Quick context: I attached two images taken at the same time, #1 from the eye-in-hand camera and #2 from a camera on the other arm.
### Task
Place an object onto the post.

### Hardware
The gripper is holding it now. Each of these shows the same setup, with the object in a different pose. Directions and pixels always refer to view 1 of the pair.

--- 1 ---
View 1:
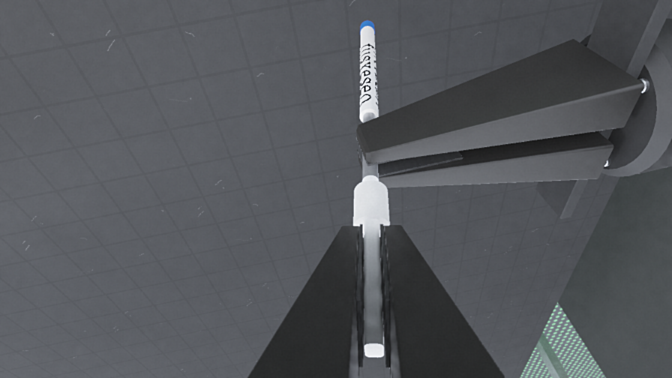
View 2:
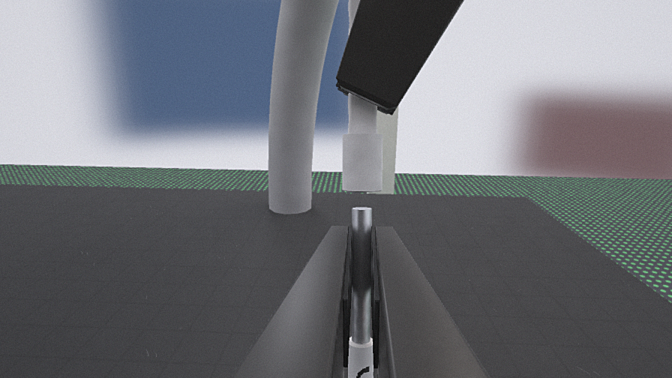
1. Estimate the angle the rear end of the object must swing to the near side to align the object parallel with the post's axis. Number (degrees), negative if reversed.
0.0

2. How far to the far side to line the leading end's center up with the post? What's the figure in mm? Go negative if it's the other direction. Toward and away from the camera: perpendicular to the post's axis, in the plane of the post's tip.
0

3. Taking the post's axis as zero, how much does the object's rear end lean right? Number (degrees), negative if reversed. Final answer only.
0.0
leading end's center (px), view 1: [370, 191]
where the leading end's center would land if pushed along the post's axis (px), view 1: [370, 181]
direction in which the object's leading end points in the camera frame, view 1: [0.05, -0.70, 0.71]

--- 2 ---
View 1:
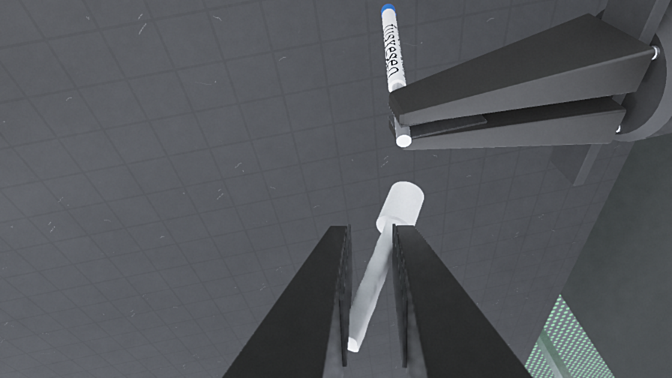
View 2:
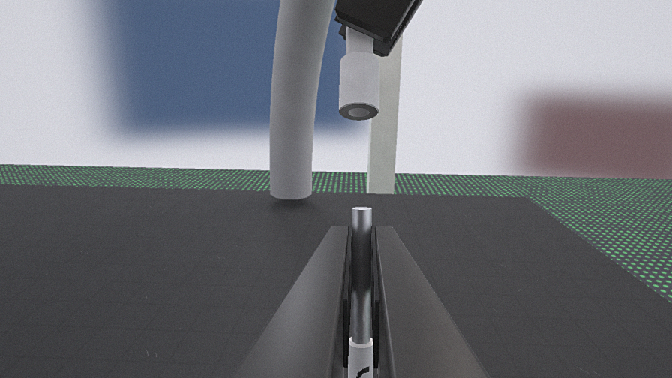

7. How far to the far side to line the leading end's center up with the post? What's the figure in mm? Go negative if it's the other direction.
-1

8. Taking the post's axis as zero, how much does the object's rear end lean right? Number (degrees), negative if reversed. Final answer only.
-19.6
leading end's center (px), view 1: [407, 193]
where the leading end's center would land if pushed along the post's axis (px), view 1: [401, 143]
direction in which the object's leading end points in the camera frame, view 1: [0.38, -0.67, 0.63]

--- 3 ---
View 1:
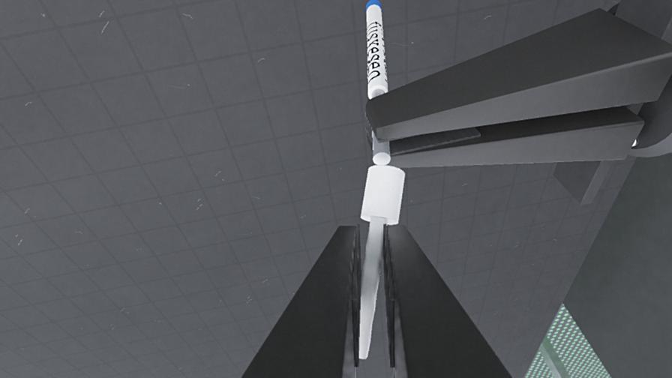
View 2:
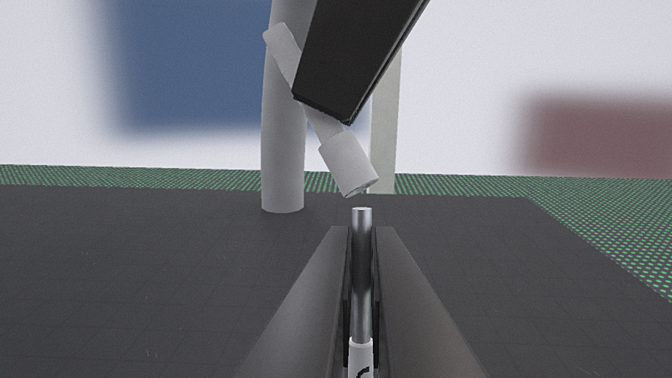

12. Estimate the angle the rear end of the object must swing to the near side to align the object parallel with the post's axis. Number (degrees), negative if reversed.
29.5

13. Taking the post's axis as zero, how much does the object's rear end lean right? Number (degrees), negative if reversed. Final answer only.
-11.5
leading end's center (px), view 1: [386, 171]
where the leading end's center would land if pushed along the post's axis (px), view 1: [385, 158]
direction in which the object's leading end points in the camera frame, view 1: [0.18, -0.95, 0.24]

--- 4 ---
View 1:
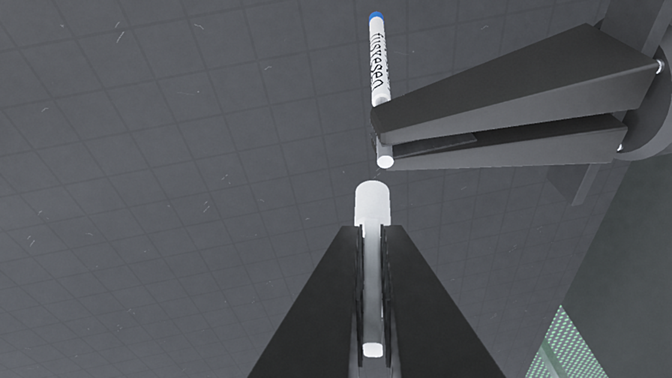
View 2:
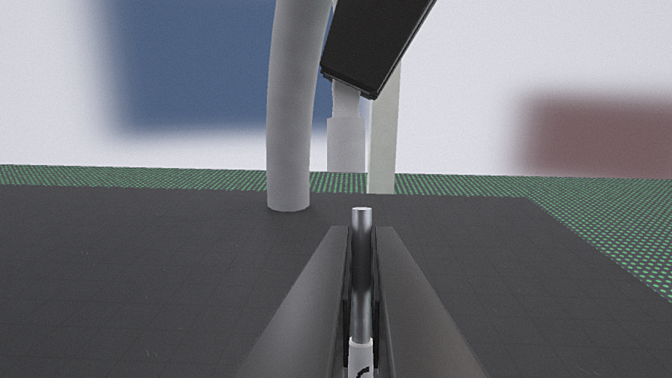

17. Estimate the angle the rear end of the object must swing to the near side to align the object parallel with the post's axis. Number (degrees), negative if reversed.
0.0

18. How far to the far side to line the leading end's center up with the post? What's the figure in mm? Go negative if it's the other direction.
-5

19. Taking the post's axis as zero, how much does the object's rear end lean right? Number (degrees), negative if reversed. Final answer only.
-0.9
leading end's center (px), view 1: [372, 192]
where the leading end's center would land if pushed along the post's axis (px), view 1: [371, 172]
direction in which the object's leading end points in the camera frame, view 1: [0.06, -0.70, 0.71]
